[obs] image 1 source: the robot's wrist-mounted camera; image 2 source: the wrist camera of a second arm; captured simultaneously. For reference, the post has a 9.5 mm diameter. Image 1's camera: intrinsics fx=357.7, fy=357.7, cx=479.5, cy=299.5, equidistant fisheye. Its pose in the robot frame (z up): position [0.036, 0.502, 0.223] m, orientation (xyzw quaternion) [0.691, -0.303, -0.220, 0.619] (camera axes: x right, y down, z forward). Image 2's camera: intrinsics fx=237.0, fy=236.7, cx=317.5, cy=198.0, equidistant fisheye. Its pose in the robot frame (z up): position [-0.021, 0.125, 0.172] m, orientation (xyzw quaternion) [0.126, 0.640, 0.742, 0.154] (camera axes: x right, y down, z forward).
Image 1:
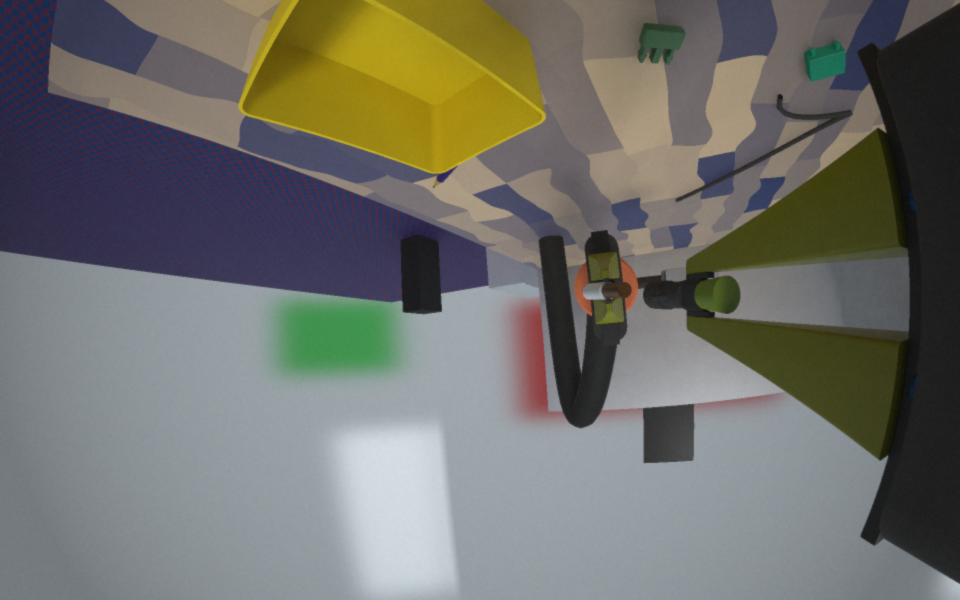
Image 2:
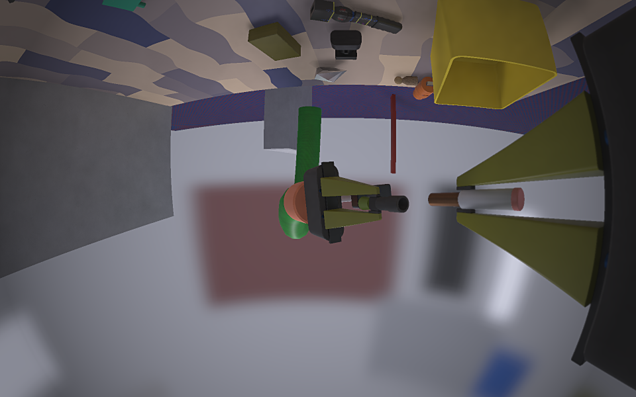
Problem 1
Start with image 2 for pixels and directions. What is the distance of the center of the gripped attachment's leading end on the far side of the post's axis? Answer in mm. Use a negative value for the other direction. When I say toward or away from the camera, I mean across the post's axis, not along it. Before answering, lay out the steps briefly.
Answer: Image 2: leading end at (403, 204), post at (432, 199)
Image 1: leading end at (654, 295), post at (624, 289)
Let g be the gap along the axis, d the offset away from image 2's camera, and s the offset downward in image 2
s ≈ 3.7 mm
In image 2 it looks 23.9 mm out along the axis: 0.75 g - 0.67 d + 0.01 s = 23.9
In image 1 it looks 15.9 mm out along the axis: 0.4 g - 0.91 d + 0.08 s = 15.9
Solving: g = 27.2 mm, d = -5.2 mm
=> -5.2

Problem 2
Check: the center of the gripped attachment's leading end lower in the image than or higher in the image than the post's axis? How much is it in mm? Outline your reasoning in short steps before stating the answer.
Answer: Leading end at (403, 204), post at (432, 199)
Gap along the axis ≈ 27.7 mm
Pushed straight on, it lands at (427, 204)
Its miss has a component of 5.2 px down in the image
Scale that way ≈ 1.39 px/mm
Offset = 5.2 / 1.39 = 3.7 mm
=> Lower, 3.7 mm
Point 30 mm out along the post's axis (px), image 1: (647, 288)
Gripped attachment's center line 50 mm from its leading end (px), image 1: (711, 294)
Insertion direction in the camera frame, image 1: [-0.01, -0.01, 1.00]
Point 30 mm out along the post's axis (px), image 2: (405, 199)
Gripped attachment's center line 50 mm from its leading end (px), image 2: (369, 203)
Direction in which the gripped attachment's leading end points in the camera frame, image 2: [0.35, 0.00, -0.94]
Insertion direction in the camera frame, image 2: [0.35, 0.00, -0.94]
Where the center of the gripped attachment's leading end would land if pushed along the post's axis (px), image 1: (632, 295)
